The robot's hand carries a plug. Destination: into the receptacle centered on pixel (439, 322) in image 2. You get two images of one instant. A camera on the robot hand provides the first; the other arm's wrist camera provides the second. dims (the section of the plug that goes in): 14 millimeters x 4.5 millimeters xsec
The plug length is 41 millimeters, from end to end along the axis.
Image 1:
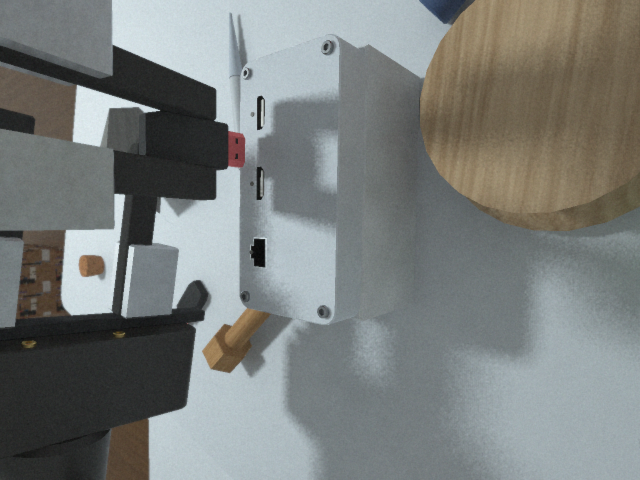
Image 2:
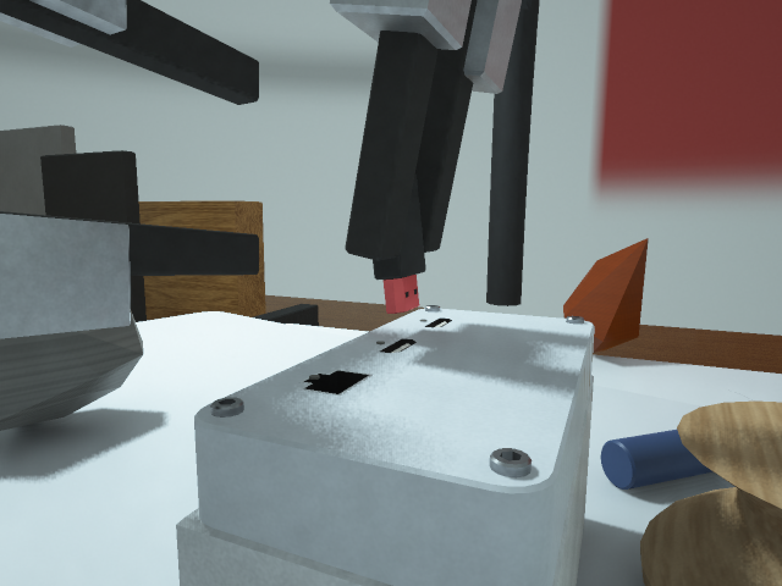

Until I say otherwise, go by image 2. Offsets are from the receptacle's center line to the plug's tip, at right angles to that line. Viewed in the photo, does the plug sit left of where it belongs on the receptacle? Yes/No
Yes
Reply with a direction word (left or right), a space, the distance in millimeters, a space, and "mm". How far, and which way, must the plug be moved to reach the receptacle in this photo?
right 9.7 mm
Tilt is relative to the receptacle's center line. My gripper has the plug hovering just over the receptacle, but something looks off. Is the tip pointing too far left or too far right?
Too far right.
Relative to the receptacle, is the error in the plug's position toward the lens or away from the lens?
Toward the lens
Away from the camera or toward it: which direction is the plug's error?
Toward the camera.
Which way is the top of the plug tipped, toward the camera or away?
away
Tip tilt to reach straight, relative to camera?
3° away from the camera.
